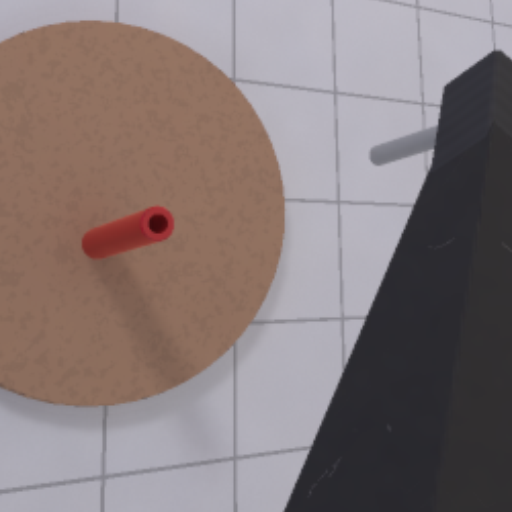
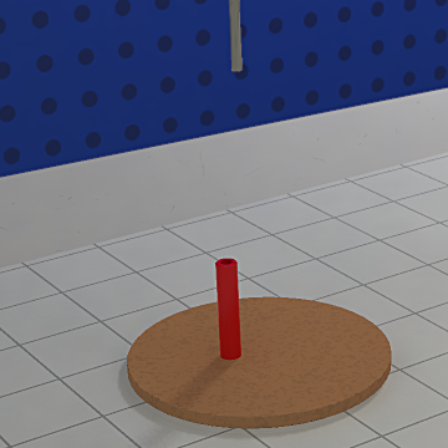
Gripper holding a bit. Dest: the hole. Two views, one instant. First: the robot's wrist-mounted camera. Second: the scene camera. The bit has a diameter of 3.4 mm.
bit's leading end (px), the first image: (376, 156)
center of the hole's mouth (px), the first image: (158, 223)
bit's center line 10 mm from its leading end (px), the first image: (412, 144)
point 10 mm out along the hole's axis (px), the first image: (177, 217)
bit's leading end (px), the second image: (236, 70)
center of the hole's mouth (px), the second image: (226, 261)
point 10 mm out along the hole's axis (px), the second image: (225, 234)
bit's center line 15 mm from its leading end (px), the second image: (234, 24)
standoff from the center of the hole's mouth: 68.7 mm
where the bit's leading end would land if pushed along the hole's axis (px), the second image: (245, 268)
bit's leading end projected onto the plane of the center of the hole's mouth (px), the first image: (196, 214)
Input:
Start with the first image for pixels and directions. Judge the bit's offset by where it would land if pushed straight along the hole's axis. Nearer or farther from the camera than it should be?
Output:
farther
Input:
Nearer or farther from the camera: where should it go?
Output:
nearer
